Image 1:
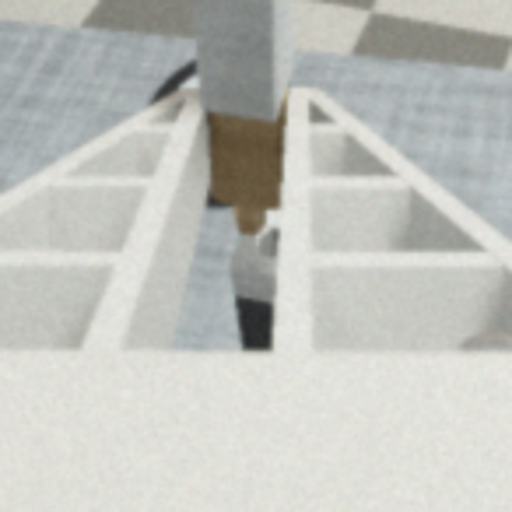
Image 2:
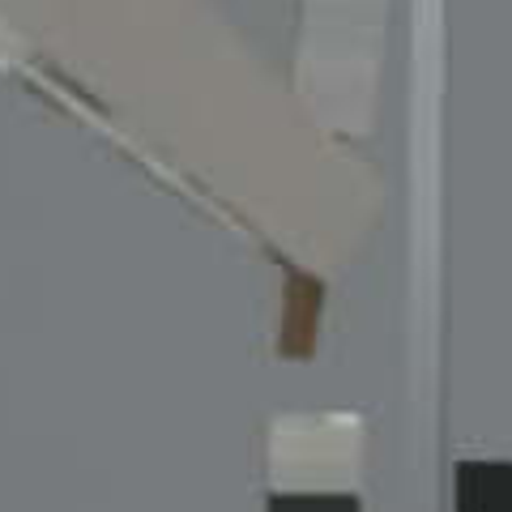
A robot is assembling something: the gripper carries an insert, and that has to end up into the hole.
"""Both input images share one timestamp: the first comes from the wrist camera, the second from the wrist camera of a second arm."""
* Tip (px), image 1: (250, 224)
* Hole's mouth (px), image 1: (275, 241)
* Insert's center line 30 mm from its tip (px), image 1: (245, 45)
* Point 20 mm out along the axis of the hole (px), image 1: (265, 145)
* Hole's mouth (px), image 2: (313, 418)
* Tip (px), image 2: (294, 357)
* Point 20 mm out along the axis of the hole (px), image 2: (317, 223)
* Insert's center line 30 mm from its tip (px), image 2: (333, 71)
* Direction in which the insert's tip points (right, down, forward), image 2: [-0.13, 0.99, -0.02]
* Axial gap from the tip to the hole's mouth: 6.1 mm
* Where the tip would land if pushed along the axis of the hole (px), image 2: (293, 415)
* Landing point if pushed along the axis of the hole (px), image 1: (254, 252)
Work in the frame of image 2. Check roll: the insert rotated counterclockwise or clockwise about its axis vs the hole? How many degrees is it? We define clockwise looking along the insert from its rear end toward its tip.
Counterclockwise, 2.1 degrees
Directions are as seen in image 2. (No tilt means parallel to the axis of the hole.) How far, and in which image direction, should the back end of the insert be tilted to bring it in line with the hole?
6.5° to the left
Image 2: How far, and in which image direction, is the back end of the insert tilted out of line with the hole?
6.5° to the right
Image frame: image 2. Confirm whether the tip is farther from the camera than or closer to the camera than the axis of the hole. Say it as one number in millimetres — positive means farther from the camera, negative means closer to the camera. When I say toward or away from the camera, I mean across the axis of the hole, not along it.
+2.2
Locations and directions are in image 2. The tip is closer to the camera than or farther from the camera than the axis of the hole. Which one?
Farther
